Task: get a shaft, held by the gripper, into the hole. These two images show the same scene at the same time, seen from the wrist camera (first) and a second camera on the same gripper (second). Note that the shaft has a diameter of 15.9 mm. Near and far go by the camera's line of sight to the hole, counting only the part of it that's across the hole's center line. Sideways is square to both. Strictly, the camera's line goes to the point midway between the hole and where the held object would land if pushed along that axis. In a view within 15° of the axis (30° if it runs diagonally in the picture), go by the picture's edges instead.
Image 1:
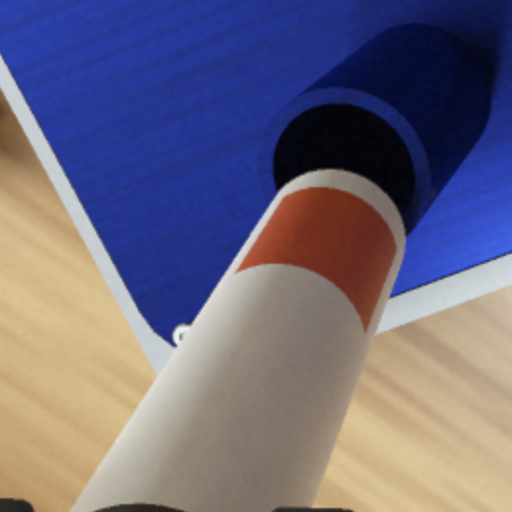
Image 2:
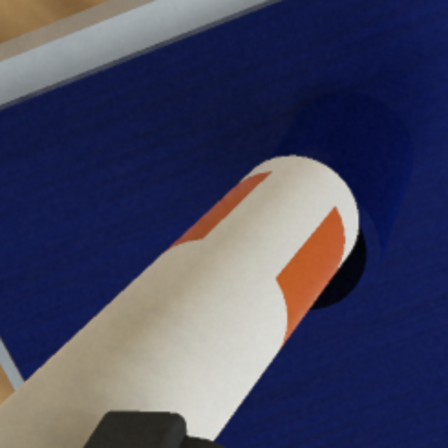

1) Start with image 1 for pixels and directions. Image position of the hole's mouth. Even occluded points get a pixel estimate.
(343, 174)
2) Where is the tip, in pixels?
(335, 237)
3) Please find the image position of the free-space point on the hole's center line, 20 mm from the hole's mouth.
(300, 219)
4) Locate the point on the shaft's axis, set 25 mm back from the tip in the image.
(300, 307)
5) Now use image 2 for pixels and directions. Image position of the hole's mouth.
(302, 250)
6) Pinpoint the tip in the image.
(296, 217)
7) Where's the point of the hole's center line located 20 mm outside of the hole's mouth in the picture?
(276, 304)
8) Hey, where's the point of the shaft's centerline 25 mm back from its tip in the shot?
(240, 280)
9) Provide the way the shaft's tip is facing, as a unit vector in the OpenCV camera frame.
[0.10, -0.37, 0.92]
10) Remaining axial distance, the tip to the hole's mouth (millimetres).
5 mm
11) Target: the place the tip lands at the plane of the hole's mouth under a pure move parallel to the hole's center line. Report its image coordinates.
(302, 205)
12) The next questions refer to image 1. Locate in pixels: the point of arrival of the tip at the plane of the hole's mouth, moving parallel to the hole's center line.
(345, 225)
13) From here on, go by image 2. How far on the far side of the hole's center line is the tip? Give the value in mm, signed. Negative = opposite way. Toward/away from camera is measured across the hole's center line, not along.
-6
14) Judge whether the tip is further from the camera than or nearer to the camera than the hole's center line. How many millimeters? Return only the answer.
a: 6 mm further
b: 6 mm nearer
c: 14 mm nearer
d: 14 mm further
b
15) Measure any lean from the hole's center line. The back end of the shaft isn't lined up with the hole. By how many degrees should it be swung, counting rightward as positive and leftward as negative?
+5°
